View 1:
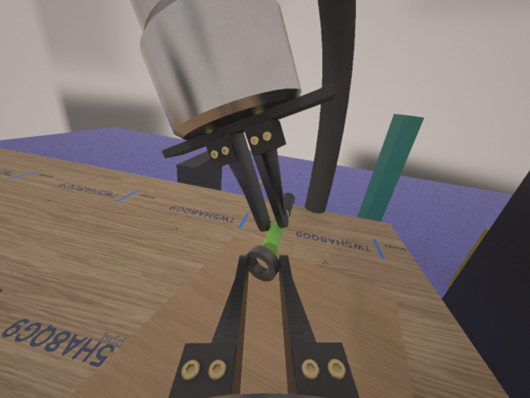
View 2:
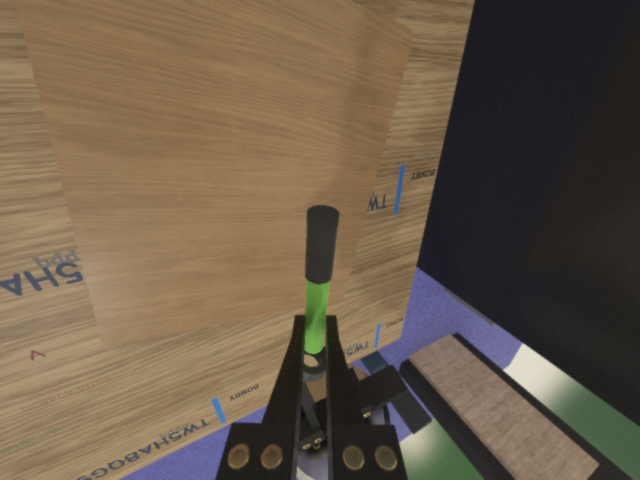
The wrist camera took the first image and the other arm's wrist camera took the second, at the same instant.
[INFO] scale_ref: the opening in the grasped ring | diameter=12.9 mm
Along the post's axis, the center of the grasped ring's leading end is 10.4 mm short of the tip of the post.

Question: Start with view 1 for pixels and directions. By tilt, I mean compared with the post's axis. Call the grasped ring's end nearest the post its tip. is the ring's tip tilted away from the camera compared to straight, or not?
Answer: no
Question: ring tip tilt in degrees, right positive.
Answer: 14
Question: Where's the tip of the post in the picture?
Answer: [269, 249]
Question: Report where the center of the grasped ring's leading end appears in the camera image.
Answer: [265, 259]
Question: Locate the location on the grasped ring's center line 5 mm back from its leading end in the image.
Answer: [260, 265]
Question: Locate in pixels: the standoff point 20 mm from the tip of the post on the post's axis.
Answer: [261, 271]
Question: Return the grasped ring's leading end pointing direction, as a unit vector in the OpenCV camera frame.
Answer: [0.50, -0.40, 0.77]
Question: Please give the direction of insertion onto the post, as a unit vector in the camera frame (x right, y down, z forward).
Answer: [0.25, -0.42, 0.87]
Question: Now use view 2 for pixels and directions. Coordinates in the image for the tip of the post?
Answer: [313, 344]
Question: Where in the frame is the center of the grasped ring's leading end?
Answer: [311, 356]
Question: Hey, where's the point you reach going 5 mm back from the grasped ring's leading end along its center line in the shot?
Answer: [308, 362]
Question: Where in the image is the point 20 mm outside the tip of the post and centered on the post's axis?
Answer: [311, 366]
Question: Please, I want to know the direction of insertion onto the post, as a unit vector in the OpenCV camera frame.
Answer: [0.06, -0.86, -0.51]
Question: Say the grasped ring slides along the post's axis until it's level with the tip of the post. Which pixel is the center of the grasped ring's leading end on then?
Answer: [312, 344]
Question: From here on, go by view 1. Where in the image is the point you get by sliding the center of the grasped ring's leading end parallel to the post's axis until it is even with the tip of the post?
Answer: [269, 249]
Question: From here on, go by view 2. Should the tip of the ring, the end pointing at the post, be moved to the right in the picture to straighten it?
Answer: No
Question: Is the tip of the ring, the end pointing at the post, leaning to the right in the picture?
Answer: Yes
